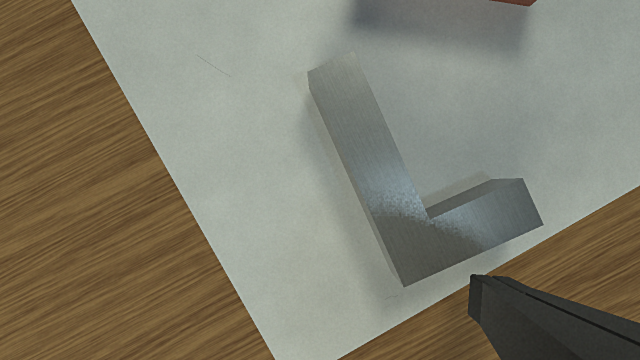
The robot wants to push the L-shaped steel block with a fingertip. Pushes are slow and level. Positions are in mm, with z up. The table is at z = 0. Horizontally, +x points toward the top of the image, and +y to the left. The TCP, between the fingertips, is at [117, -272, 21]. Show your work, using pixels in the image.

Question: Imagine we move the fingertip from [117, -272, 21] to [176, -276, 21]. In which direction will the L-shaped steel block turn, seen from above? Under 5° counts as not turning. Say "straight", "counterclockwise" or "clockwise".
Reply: Center of mass: [403, 184]
Path: [488, 296] to [497, 174]
Looking along the push, its line passes 44 mm right of the center of mass.
Pushing on the right turns it counterclockwise.
Answer: counterclockwise
